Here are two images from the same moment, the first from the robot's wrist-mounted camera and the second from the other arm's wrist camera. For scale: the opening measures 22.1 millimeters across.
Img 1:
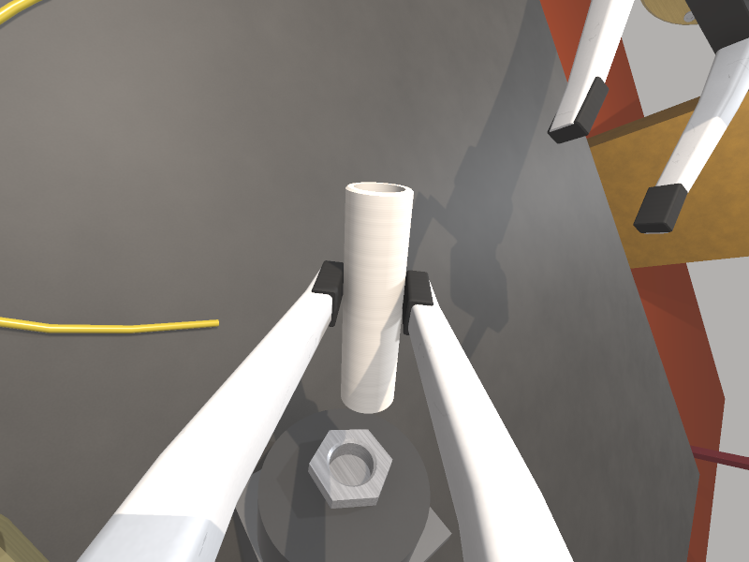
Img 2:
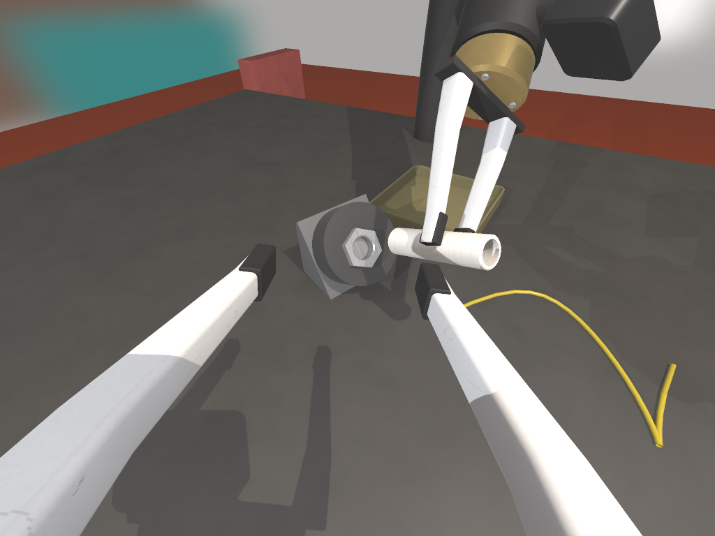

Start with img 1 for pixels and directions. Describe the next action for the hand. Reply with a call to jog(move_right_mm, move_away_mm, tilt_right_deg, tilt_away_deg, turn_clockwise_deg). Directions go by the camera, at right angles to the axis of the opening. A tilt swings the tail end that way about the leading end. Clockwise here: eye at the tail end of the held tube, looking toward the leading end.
jog(0.2, 4.3, 8, -5, 0)
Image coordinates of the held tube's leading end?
(367, 393)
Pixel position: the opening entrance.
(352, 461)
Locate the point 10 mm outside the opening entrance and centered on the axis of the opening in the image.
(355, 448)
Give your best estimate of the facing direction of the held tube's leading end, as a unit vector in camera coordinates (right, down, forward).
[-0.07, 0.92, 0.39]
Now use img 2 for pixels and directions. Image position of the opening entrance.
(364, 248)
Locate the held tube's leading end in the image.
(398, 241)
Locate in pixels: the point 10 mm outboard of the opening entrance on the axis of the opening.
(369, 247)
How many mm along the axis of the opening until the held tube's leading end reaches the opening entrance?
52.0 mm
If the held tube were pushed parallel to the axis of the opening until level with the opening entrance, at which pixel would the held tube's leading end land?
(365, 244)
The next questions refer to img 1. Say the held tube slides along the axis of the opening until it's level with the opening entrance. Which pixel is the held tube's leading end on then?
(349, 469)
